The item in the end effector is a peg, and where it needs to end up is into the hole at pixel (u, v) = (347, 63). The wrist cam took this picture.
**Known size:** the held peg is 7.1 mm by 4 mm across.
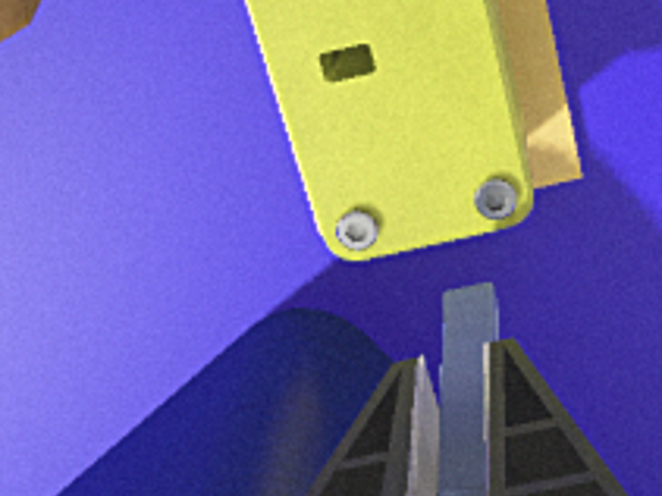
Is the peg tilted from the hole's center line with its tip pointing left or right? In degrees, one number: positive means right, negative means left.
0
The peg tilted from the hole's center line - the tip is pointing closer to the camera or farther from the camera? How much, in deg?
0°
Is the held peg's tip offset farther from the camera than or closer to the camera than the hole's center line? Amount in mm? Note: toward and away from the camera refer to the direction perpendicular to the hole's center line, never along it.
farther, 27.9 mm
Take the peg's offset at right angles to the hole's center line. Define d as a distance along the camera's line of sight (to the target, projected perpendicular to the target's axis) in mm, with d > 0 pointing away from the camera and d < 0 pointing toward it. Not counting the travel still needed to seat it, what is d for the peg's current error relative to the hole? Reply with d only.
27.9
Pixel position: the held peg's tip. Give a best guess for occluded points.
(471, 297)
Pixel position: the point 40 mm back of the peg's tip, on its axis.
(471, 452)
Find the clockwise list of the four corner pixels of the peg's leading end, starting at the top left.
(447, 292), (489, 283), (494, 302), (452, 312)
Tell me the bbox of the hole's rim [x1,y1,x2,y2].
[317, 41, 377, 84]
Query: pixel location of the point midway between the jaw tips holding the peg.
(467, 401)
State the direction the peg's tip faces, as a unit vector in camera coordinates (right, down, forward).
[0.00, -0.49, 0.87]
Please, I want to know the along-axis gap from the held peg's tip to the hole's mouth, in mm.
10.5 mm
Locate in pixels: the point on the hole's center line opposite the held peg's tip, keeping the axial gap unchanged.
(340, 85)
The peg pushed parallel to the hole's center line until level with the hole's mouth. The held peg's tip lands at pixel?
(470, 266)
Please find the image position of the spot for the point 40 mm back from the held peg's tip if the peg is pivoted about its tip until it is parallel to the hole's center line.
(471, 452)
